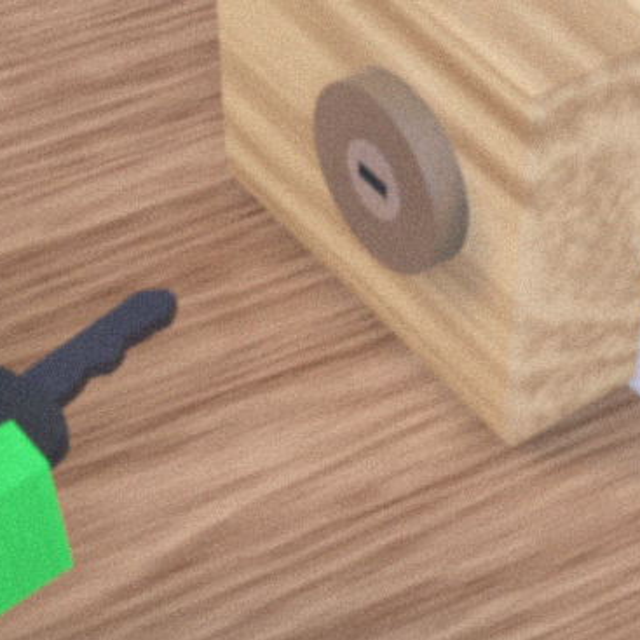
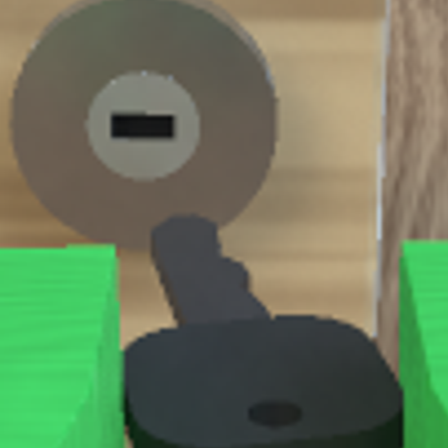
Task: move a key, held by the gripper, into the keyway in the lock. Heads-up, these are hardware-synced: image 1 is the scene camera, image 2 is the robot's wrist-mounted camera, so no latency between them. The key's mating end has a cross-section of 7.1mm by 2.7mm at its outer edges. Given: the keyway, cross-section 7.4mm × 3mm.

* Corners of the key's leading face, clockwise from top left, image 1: (165, 288), (176, 295), (178, 309), (167, 302)
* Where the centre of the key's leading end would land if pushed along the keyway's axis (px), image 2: (195, 107)
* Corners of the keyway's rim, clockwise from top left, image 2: (111, 113), (175, 114), (175, 138), (111, 138)
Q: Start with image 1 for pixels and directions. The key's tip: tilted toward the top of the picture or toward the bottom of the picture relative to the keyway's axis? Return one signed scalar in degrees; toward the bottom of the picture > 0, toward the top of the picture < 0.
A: -9
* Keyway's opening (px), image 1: (372, 180)
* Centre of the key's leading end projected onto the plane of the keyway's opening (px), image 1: (397, 190)
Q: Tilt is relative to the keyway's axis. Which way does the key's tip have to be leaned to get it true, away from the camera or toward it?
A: Toward
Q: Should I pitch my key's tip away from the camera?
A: No.
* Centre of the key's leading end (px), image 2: (183, 228)
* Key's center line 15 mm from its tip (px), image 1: (91, 356)
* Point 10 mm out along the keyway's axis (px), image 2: (138, 153)
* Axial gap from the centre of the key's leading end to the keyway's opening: 38.9 mm
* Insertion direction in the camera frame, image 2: [0.02, -0.32, 0.95]
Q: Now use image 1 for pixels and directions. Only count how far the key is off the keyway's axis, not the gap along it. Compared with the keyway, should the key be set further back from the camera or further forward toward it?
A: Further back
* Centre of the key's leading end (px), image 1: (172, 298)
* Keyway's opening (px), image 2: (143, 126)
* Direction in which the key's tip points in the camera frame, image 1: [0.66, -0.55, 0.51]
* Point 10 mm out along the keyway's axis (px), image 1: (317, 206)
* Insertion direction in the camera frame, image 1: [0.79, -0.43, 0.43]
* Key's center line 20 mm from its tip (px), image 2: (222, 316)
